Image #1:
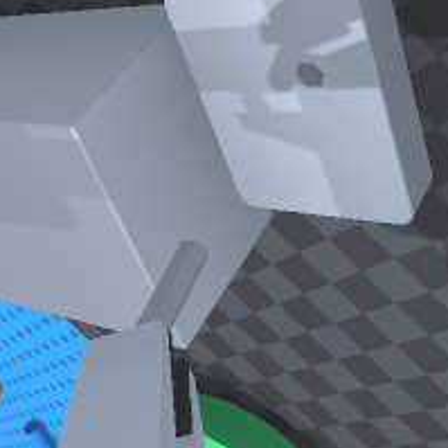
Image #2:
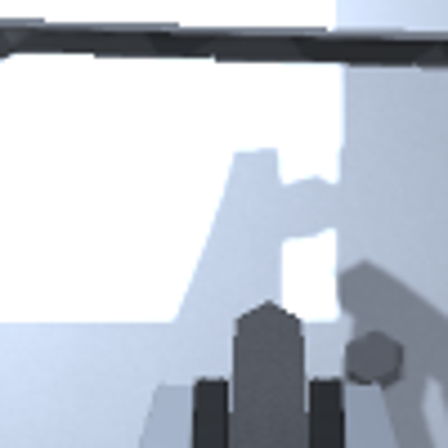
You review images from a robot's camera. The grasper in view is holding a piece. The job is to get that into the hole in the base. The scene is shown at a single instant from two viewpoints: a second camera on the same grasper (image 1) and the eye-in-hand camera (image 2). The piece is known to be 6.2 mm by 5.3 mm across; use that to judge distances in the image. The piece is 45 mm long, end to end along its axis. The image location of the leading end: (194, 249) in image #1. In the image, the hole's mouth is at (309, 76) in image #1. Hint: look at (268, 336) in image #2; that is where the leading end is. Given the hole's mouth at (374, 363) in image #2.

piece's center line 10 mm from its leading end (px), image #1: (174, 288)
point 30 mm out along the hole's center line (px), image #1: (242, 168)
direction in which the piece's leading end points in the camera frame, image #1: [0.41, -0.61, 0.67]
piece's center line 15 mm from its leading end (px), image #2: (268, 395)
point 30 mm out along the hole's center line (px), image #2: (395, 417)
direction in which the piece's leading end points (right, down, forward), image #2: [0.00, -0.08, 1.00]
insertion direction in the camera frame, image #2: [-0.01, 0.06, 1.00]
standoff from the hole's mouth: 41.7 mm
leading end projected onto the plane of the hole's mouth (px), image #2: (265, 276)
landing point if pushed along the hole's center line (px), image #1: (287, 118)

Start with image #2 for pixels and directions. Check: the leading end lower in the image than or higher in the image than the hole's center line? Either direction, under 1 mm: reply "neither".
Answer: higher

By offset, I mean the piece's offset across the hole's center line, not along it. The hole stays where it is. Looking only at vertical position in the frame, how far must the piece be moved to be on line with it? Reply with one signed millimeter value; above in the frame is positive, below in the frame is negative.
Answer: -8.8 mm

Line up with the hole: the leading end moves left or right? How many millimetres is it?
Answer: 10.9 mm right

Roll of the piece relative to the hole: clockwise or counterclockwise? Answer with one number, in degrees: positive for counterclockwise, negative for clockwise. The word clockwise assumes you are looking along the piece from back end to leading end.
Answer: 2

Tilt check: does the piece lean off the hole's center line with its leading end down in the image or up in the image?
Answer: up

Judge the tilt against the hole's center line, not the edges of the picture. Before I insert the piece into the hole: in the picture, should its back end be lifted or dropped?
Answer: Lifted

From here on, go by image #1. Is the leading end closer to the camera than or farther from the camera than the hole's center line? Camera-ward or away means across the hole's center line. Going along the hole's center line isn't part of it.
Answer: farther

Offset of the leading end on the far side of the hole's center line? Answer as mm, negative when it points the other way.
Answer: 13.9
